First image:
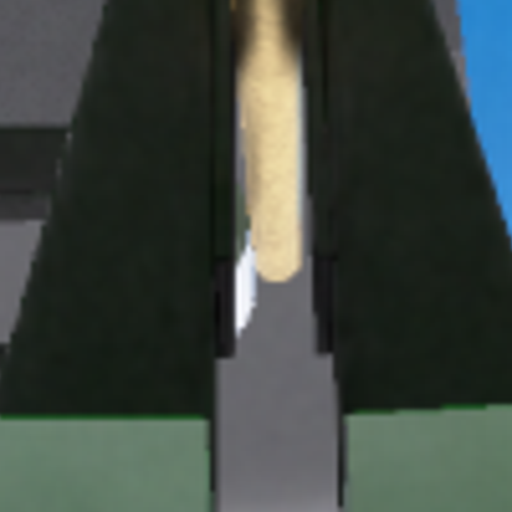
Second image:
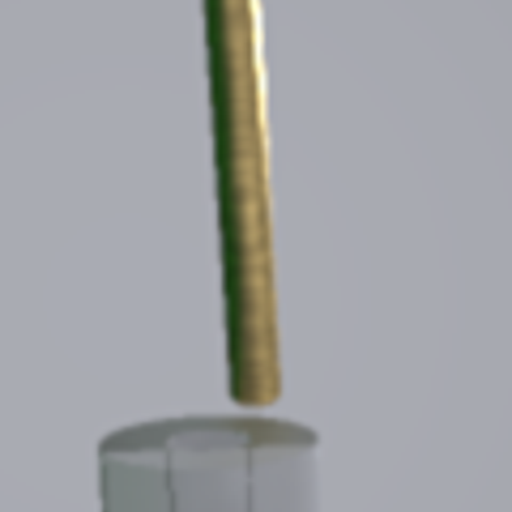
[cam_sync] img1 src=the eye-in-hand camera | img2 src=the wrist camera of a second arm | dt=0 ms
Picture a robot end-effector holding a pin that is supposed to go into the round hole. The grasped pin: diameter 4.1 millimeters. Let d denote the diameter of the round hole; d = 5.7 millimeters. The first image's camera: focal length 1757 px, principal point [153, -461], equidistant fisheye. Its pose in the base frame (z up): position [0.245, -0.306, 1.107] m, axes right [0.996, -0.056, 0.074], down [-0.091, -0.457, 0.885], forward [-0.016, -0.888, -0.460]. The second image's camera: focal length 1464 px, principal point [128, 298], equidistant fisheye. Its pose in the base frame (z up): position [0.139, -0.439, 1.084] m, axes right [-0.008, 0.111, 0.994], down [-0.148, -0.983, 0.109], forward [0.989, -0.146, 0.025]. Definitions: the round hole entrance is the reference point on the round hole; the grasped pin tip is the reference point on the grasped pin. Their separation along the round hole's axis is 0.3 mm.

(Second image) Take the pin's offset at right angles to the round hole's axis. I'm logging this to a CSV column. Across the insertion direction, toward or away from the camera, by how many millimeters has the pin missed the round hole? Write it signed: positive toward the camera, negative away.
-10.0
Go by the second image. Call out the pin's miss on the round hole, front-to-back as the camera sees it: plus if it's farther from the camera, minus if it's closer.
+10.0 mm
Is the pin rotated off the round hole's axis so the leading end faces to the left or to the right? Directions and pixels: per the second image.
Right
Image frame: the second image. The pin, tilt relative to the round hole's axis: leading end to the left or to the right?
Right
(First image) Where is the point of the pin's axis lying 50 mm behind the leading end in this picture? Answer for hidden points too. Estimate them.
[269, 62]
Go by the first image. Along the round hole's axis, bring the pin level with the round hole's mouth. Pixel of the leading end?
[276, 261]
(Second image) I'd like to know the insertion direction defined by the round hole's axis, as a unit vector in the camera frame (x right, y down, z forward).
[0.04, 0.99, 0.15]
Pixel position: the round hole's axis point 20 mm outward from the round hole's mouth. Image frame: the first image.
[146, 165]
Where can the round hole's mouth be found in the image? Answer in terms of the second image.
[208, 440]
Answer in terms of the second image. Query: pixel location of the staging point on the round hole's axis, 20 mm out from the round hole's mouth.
[198, 154]
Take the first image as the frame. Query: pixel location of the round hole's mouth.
[162, 224]
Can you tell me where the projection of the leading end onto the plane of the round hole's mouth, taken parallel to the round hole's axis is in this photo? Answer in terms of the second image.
[256, 407]
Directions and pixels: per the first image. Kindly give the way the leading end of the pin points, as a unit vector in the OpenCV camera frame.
[0.07, 0.61, 0.79]
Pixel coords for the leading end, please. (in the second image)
[256, 402]
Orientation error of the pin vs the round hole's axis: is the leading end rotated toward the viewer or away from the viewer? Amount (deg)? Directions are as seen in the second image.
0 degrees
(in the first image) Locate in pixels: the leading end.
[276, 260]
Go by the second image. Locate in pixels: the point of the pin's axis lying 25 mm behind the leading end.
[235, 74]
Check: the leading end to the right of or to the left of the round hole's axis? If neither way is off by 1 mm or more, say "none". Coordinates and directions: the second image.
Right
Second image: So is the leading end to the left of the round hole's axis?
No
